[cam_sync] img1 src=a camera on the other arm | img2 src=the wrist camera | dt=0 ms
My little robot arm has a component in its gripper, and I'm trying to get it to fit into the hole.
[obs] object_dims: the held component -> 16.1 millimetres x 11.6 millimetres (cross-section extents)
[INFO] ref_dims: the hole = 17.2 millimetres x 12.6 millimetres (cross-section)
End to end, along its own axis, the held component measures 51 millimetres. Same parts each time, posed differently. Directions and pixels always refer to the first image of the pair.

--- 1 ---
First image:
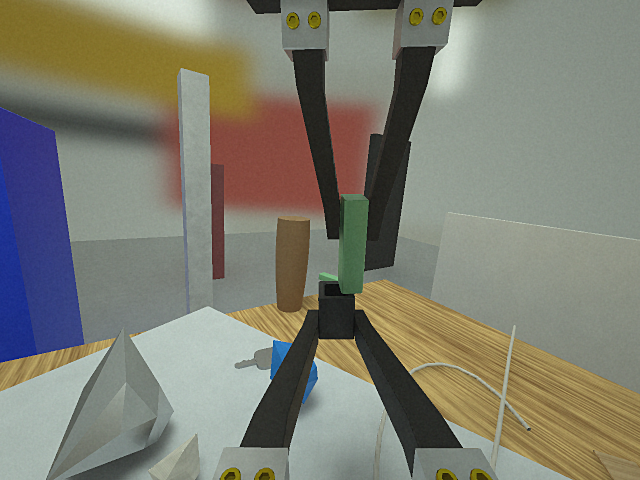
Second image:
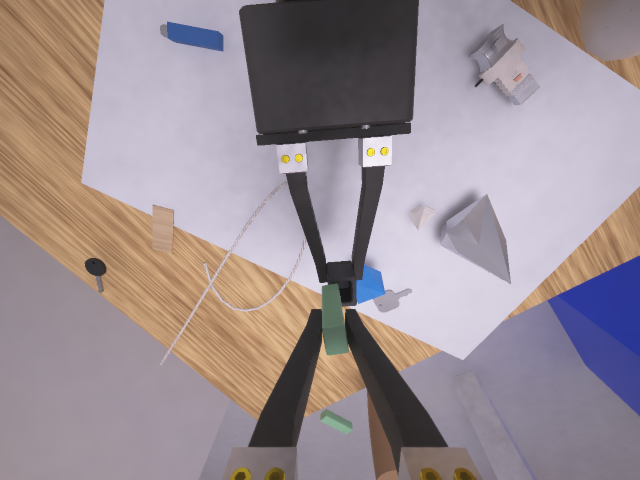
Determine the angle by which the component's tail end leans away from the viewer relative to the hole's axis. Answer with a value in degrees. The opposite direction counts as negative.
-7.8
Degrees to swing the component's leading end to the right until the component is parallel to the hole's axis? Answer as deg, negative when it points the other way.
1.0
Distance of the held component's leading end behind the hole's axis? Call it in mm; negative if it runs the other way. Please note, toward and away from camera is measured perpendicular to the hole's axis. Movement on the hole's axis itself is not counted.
1.3

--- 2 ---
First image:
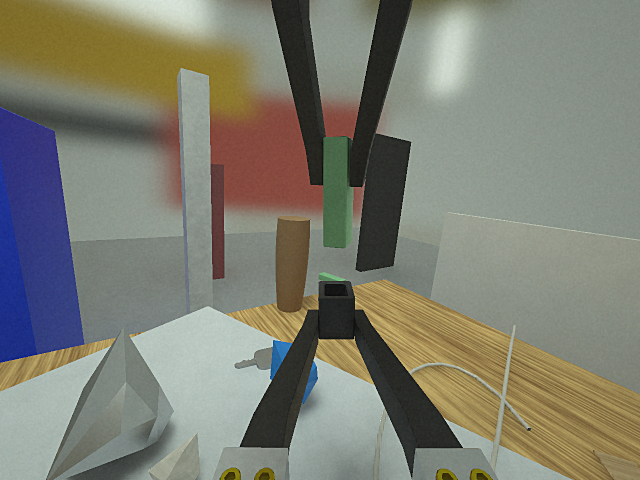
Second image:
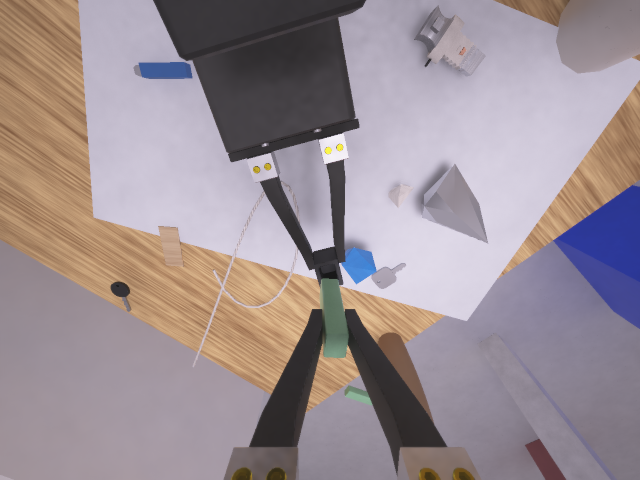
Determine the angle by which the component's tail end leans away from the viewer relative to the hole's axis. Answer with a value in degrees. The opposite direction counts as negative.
0.0
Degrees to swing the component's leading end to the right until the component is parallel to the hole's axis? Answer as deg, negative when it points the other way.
0.0
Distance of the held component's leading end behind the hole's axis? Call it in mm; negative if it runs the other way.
-6.3

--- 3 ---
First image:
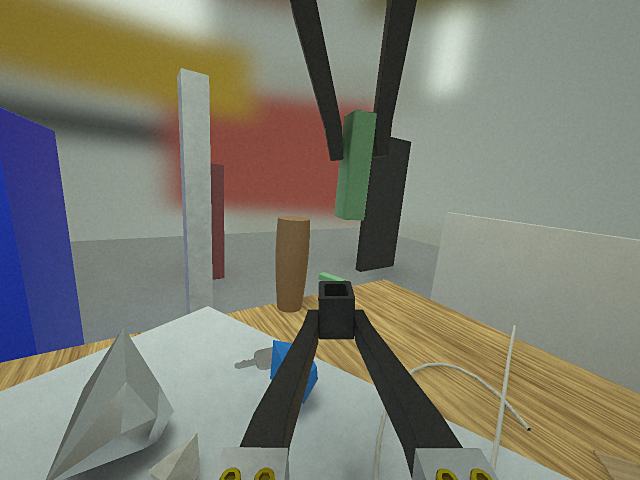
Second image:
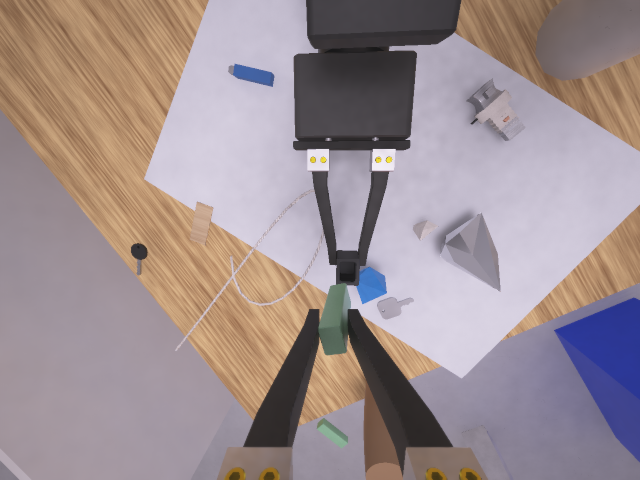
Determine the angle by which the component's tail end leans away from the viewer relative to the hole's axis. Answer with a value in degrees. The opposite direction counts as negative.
1.0
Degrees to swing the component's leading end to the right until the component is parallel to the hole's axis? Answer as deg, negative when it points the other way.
5.1
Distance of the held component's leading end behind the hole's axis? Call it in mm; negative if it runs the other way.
1.6

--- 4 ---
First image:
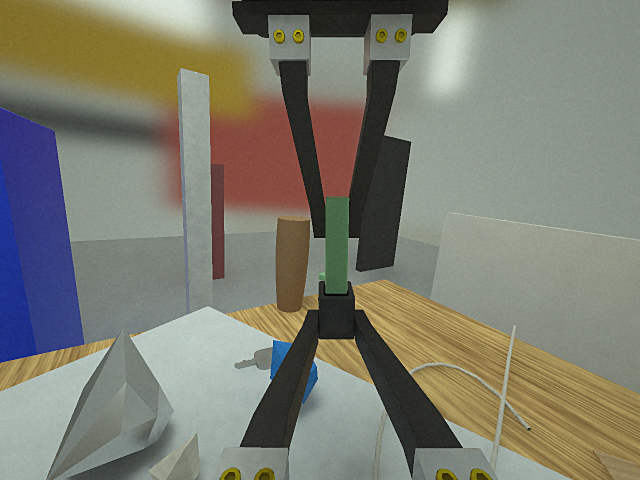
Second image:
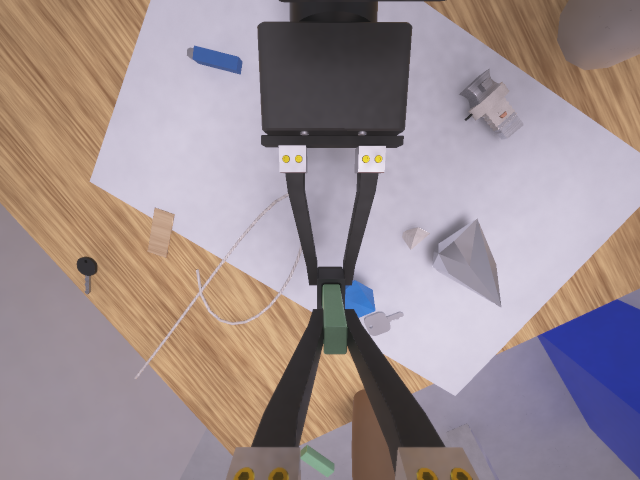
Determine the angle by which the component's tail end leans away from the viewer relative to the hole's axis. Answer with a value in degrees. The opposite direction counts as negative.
0.0
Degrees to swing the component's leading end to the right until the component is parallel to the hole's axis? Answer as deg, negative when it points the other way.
0.0
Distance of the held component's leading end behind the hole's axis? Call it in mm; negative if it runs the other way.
0.0

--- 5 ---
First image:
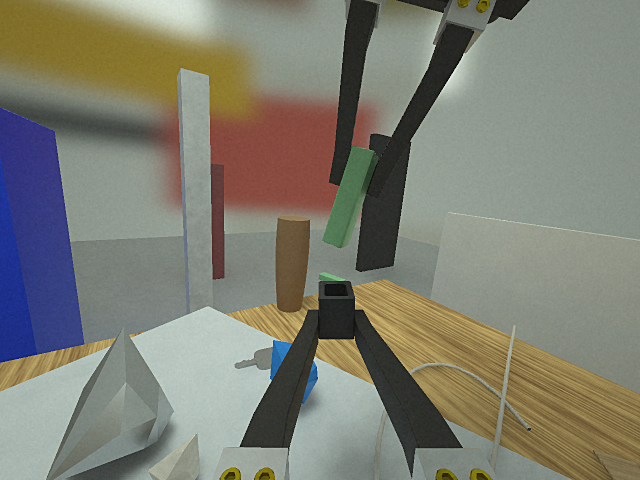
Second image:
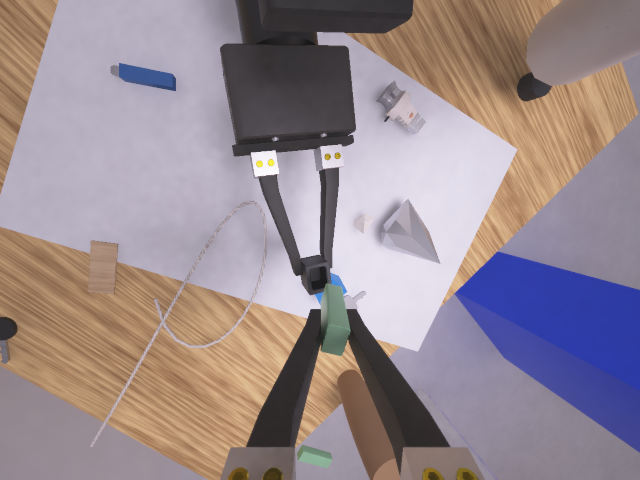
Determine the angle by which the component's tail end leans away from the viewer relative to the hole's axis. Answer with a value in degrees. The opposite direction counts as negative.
2.2
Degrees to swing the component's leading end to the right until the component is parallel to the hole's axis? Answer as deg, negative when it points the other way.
17.5
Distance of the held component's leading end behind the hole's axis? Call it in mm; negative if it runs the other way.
3.6

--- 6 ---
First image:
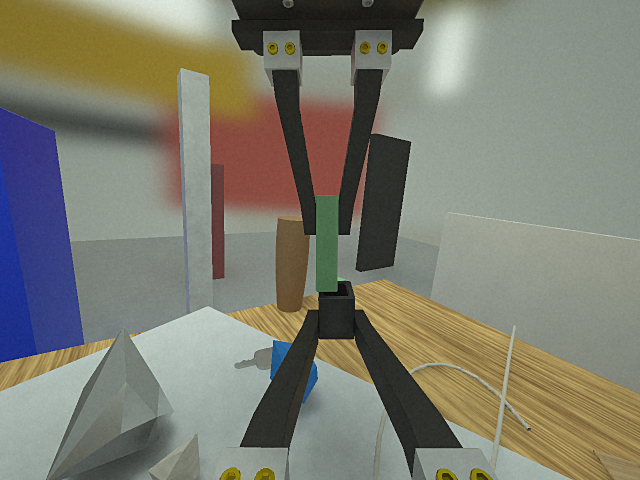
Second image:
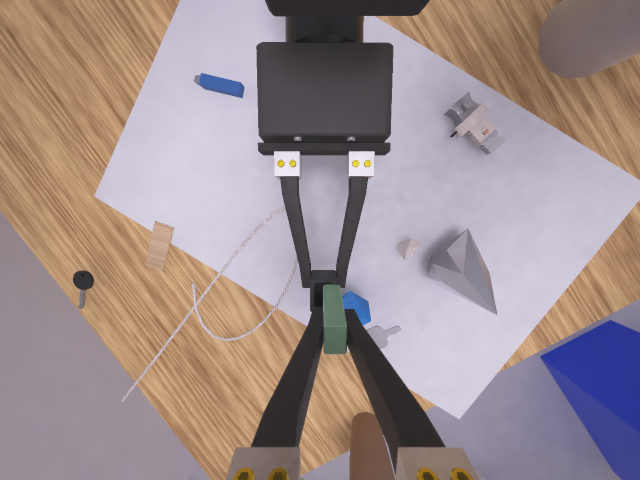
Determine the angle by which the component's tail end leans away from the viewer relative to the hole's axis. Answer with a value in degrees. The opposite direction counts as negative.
6.0
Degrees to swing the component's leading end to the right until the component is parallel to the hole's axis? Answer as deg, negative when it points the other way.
0.2
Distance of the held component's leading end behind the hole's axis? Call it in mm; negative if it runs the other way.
-0.7
